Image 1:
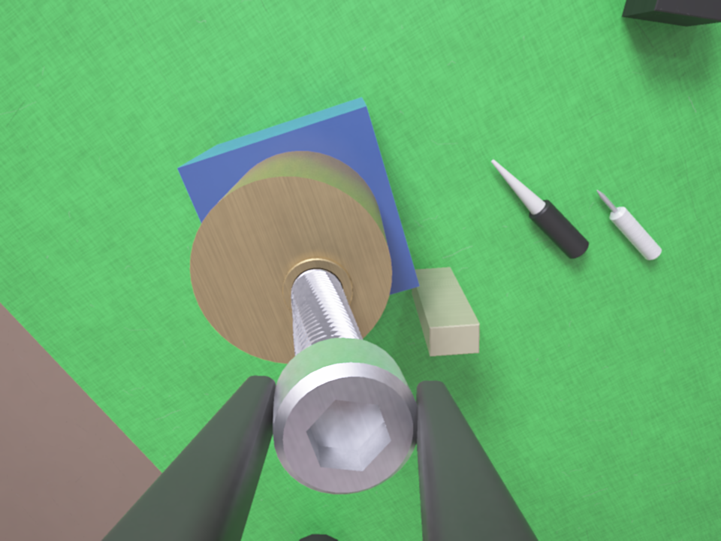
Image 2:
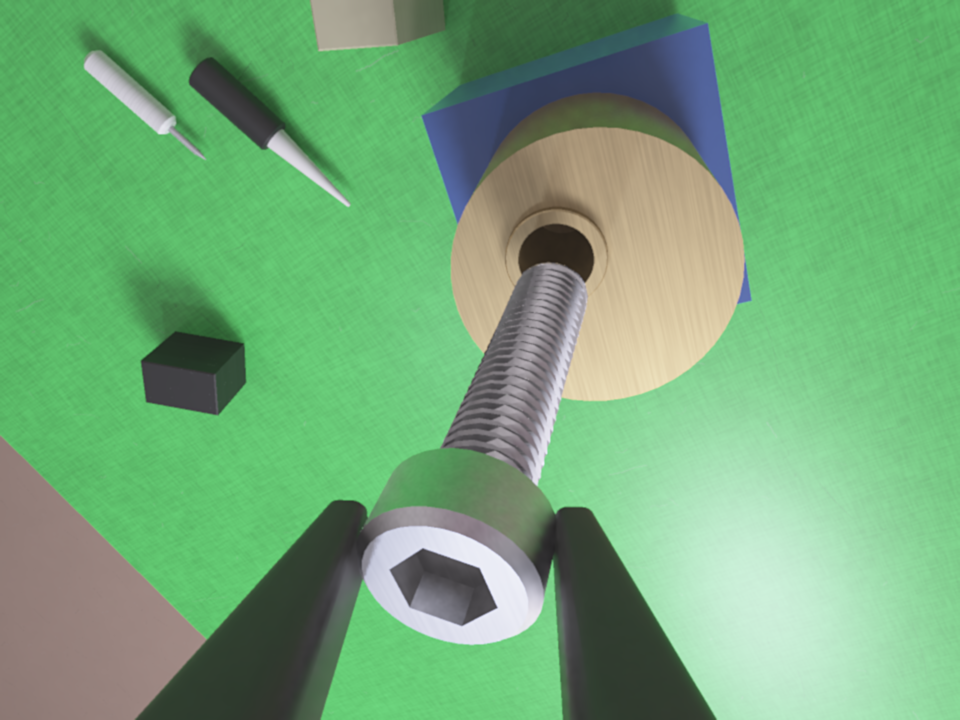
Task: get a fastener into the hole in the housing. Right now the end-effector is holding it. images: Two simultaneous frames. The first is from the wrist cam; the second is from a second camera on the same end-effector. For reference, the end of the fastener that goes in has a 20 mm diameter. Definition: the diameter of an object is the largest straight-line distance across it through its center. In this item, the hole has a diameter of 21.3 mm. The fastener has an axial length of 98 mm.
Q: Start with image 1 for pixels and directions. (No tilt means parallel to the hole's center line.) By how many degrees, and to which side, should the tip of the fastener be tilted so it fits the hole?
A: 6.2° to the right

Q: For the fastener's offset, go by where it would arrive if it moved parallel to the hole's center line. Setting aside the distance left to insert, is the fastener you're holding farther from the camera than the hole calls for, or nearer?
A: Nearer

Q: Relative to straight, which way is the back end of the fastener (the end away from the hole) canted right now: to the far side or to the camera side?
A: Camera side
